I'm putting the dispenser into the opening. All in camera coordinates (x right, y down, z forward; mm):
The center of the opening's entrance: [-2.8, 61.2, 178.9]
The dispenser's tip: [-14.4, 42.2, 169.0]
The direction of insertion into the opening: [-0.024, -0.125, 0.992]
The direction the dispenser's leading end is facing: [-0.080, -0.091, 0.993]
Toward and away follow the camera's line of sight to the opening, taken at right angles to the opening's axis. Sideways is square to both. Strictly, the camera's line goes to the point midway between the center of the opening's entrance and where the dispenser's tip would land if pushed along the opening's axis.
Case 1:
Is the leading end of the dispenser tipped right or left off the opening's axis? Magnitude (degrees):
3° left

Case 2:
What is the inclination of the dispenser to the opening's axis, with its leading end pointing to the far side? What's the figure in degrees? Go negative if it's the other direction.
2

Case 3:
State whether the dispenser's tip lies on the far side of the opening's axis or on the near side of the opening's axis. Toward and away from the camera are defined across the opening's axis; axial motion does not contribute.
Near side

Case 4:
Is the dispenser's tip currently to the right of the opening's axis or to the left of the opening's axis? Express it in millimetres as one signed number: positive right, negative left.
-13
